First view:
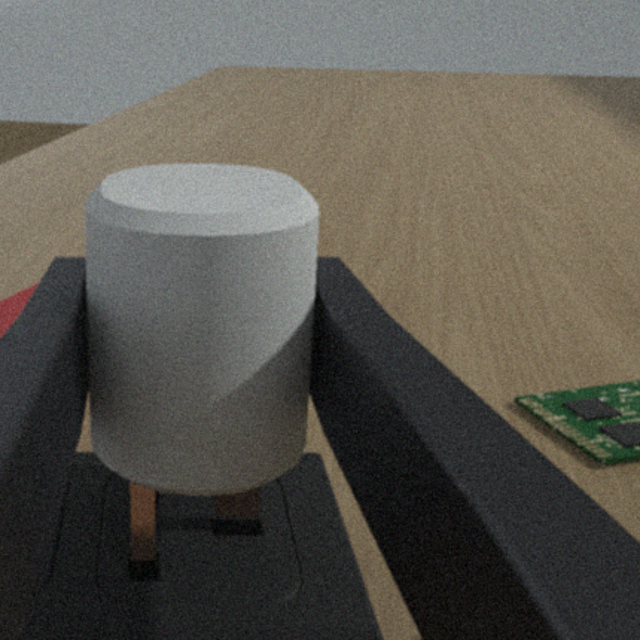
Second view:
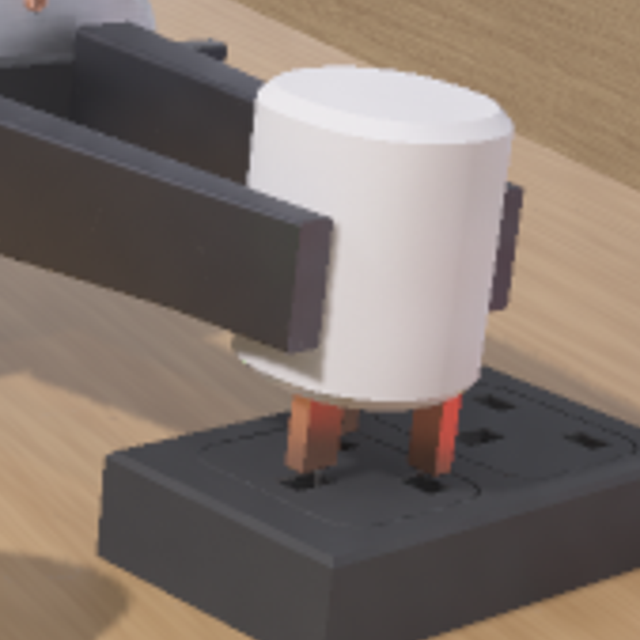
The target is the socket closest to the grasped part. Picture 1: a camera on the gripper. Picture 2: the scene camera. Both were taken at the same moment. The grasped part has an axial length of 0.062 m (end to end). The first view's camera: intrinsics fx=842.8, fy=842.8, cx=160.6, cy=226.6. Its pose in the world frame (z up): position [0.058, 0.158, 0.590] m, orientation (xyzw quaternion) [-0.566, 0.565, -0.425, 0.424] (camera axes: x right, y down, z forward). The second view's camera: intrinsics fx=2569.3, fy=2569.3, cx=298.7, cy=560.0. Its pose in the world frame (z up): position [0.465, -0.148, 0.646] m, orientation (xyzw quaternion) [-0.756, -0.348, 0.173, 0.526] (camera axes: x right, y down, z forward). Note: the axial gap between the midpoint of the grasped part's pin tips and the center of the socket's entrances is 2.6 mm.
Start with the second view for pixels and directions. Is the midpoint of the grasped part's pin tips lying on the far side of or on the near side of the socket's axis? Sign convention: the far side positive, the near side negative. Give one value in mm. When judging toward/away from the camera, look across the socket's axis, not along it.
-0.3
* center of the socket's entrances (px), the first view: (195,526)
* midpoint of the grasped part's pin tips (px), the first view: (195,512)
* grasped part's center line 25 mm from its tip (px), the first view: (197,389)
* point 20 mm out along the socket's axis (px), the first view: (197,429)
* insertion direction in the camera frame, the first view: [0.00, 0.96, 0.28]
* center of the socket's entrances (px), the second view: (338,472)
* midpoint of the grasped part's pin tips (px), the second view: (342,459)
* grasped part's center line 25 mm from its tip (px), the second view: (359,317)
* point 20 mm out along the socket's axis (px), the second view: (351,359)
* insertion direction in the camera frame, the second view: [-0.11, 0.92, 0.39]
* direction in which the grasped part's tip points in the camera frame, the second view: [-0.11, 0.91, 0.39]
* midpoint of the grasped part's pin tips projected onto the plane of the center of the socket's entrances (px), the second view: (340,473)
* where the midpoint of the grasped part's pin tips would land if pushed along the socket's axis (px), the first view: (195,524)
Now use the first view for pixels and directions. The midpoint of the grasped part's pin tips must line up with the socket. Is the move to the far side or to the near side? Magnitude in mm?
0.5 mm to the near side
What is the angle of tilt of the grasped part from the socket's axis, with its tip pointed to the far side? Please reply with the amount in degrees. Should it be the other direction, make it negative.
0
